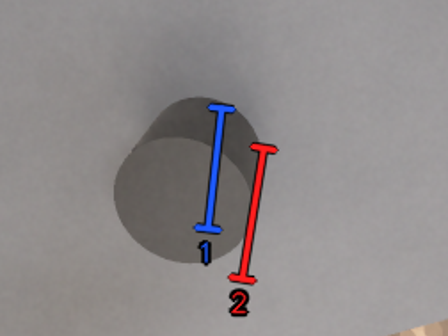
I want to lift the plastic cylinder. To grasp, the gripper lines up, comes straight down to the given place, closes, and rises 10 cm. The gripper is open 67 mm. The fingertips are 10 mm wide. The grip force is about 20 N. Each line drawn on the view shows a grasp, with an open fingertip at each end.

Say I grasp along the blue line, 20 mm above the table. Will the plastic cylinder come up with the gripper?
Yes
